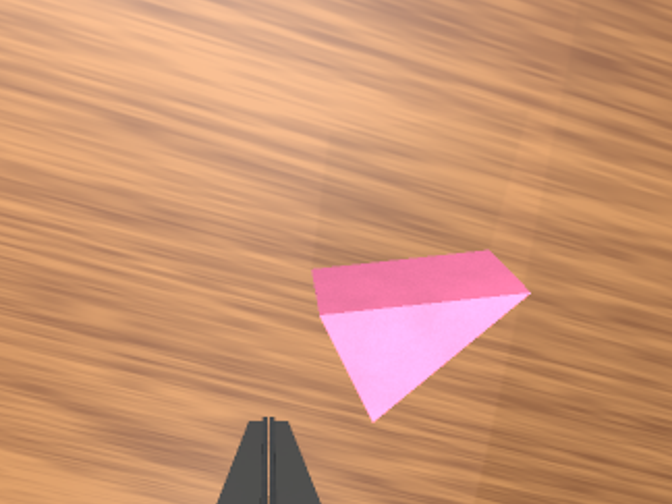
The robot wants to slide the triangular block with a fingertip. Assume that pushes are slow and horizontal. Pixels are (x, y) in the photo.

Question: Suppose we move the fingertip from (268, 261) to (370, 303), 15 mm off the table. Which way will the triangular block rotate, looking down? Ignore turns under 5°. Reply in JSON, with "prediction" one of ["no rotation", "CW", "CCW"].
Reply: {"prediction": "no rotation"}

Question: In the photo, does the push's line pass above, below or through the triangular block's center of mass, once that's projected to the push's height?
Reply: Through it

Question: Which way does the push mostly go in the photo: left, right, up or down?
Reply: right
